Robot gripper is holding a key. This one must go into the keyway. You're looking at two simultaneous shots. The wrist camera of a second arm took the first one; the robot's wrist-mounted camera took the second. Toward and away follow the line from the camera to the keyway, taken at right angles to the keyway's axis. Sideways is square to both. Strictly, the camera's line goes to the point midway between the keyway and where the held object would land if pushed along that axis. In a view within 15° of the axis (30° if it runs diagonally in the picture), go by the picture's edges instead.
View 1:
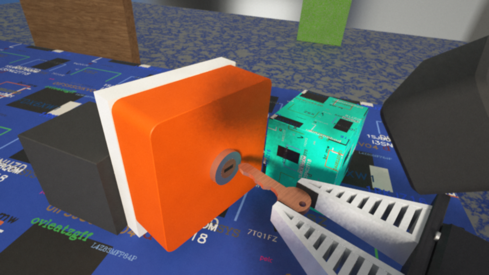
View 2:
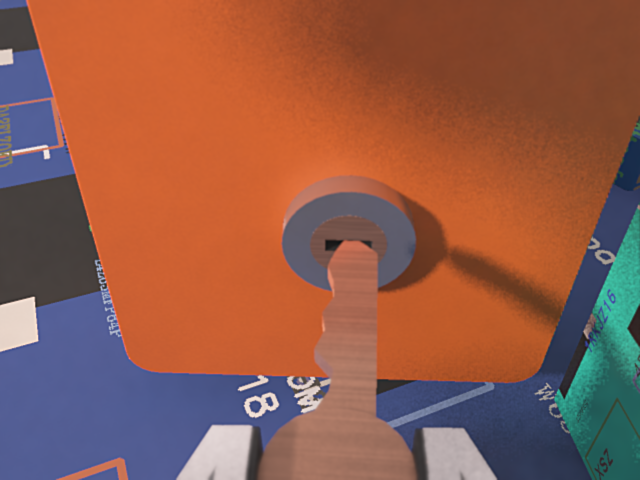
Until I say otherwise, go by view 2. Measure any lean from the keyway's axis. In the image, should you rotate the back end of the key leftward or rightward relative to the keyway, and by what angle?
Rightward, 3°

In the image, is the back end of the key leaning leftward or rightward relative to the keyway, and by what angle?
Leftward, 3°

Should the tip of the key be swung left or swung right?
It should be swung left.

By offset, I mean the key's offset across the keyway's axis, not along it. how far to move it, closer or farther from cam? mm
farther, 8.0 mm

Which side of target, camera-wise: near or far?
Near.
